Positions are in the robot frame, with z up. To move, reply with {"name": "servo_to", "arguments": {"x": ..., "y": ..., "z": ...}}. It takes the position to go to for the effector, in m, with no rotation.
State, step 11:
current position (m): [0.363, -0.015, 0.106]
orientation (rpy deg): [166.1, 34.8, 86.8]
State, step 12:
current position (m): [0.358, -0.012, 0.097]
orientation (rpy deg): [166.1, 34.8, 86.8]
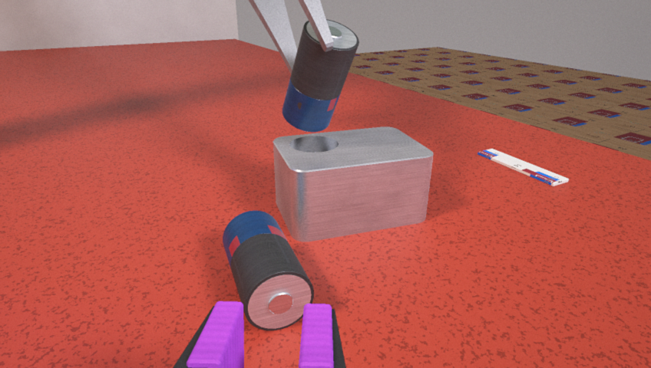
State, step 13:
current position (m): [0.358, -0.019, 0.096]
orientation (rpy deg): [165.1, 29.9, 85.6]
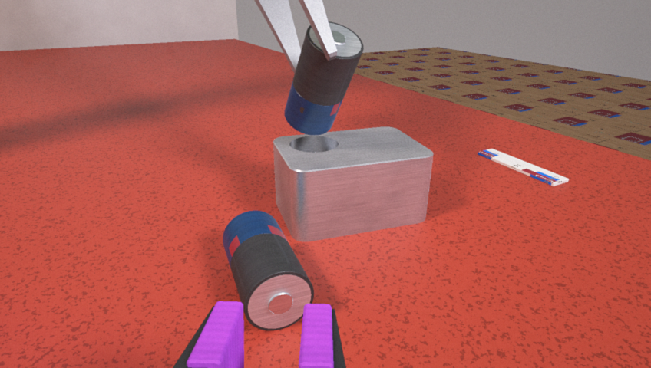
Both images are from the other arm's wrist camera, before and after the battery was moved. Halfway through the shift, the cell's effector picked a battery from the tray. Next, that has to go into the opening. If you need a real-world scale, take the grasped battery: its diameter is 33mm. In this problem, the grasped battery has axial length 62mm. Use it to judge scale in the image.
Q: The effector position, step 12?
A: [0.358, -0.012, 0.097]
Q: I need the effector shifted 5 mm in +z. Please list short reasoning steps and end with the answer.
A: Now at [0.358, -0.019, 0.096]
Move by [0.000, 0.000, 0.005]
x: 0.358 + 0.000 = 0.358
y: -0.019 + 0.000 = -0.019
z: 0.096 + 0.005 = 0.101
Answer: {"name": "servo_to", "arguments": {"x": 0.358, "y": -0.019, "z": 0.101}}
